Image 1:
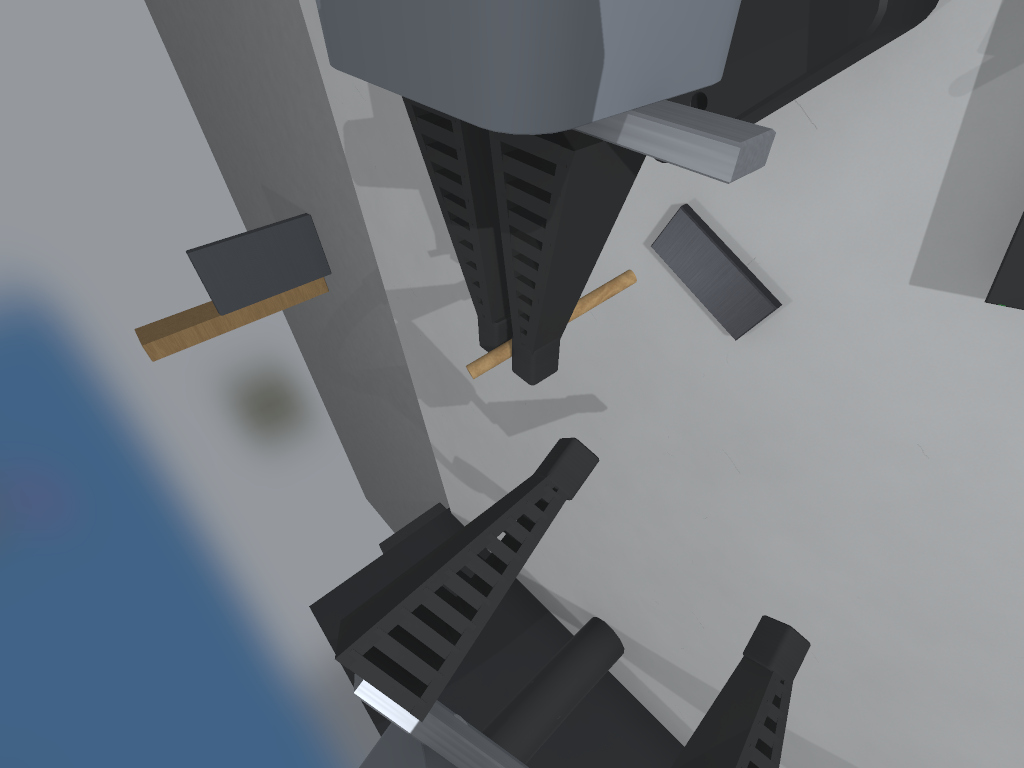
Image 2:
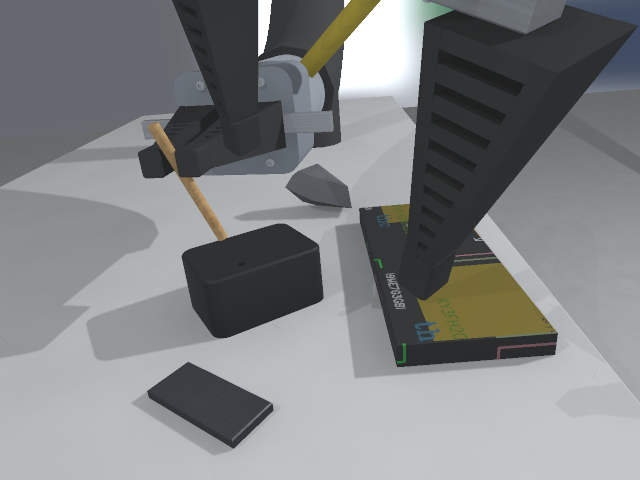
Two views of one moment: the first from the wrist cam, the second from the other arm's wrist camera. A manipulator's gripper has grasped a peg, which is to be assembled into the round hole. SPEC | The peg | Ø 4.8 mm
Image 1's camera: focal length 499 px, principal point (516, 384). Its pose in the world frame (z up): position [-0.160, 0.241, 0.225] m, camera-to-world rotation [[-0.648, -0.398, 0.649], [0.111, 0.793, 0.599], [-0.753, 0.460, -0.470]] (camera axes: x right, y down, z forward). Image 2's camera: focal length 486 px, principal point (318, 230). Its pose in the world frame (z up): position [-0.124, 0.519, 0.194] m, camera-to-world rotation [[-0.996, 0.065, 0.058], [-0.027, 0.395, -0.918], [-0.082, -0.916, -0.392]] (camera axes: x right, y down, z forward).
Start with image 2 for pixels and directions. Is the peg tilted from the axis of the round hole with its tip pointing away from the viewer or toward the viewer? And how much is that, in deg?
10° away

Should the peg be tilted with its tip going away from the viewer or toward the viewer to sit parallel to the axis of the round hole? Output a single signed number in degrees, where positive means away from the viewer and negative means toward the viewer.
-10

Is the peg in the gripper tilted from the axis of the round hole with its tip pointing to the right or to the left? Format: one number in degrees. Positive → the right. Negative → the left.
18

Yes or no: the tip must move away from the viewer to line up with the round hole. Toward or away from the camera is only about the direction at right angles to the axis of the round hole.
yes

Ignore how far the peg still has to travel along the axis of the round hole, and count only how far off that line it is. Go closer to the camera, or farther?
Farther.

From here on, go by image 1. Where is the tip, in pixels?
(632, 276)

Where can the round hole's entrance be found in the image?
(698, 102)

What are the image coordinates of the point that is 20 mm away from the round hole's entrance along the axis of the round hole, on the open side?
(658, 116)

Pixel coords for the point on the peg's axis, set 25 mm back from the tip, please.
(567, 314)

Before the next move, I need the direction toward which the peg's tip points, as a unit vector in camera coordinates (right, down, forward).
[0.85, -0.51, 0.13]

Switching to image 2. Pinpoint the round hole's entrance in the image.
(240, 264)

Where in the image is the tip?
(222, 237)

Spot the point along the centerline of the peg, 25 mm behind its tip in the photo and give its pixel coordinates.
(196, 195)

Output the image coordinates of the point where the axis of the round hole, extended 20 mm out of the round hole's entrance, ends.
(235, 232)

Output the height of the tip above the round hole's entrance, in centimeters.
3.59

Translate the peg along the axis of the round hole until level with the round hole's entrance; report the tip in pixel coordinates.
(234, 303)

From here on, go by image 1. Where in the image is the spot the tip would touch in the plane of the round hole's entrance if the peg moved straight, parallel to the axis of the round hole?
(697, 240)

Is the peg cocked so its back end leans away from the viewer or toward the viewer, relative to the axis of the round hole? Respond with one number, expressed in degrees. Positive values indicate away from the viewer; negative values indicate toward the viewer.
20

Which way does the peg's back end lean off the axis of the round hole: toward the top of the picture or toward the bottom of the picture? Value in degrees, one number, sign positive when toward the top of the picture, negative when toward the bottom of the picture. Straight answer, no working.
-5

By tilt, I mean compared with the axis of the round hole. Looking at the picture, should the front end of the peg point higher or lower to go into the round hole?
lower
